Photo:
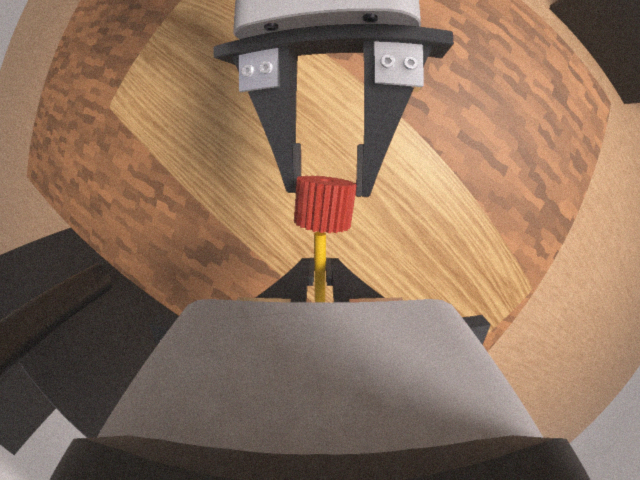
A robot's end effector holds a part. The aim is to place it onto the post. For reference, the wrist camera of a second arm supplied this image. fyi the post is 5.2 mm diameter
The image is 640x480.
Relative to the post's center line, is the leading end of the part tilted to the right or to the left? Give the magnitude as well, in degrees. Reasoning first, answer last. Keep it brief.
Leading end at (322, 223)
10 mm back along its center line: (324, 199)
If it were straight, that would be at (322, 199)
The difference has a component of 2.6 px to the right
At about 2.52 px/mm, that's 2.6 / 2.52 = 1.0 mm
Its rear end leans asin(1.0 / 10) = 6° that way, so its leading end points to the left
Final answer: left, 6°

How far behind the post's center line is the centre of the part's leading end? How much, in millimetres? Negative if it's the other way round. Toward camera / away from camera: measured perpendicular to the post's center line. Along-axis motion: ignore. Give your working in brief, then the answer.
Leading end at (322, 223), post at (319, 233)
Gap along the axis ≈ 6.3 mm
Pushed straight on, it lands at (322, 237)
Its miss has a component of 3.7 px toward the viewer
Scale that way ≈ 0.89 px/mm
Offset = 3.7 / 0.89 = 4.2 mm
Final answer: -4.2

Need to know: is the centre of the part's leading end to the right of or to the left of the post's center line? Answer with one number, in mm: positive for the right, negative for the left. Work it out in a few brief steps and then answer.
Leading end at (322, 223), post at (319, 233)
Gap along the axis ≈ 6.3 mm
Pushed straight on, it lands at (322, 237)
Its miss has a component of 2.2 px to the right
Scale that way ≈ 2.35 px/mm
Offset = 2.2 / 2.35 = 0.9 mm
Final answer: +0.9

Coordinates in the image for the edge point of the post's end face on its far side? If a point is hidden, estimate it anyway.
(320, 231)

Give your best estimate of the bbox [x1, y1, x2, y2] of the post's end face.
[313, 231, 326, 235]

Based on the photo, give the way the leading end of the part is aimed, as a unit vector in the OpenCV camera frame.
[-0.10, 0.92, 0.37]
